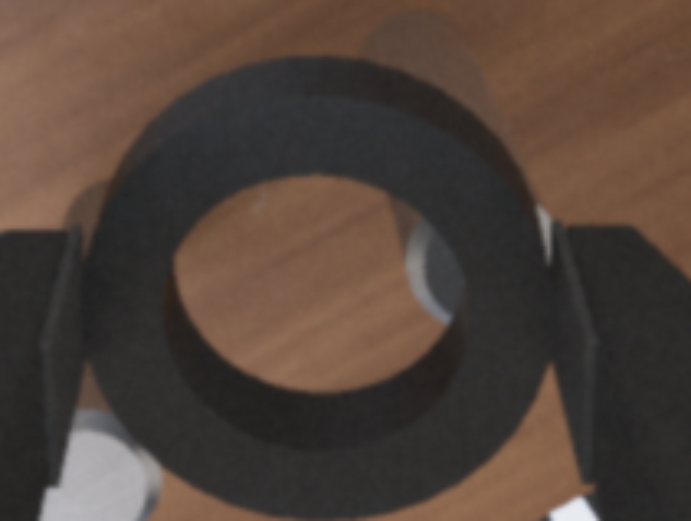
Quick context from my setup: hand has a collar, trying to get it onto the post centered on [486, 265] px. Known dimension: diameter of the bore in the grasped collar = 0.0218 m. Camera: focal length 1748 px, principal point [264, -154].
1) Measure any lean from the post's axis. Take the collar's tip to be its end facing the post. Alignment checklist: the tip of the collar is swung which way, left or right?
right
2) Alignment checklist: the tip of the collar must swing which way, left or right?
left
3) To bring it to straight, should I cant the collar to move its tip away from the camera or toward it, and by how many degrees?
Tip away from the camera, 3°
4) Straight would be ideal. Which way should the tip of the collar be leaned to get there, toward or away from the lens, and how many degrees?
Away from the lens, 3°
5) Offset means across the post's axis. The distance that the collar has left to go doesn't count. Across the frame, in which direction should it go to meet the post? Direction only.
right
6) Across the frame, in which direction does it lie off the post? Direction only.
left
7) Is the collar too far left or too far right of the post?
left
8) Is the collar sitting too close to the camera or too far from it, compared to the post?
Too close
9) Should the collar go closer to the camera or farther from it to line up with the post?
Farther
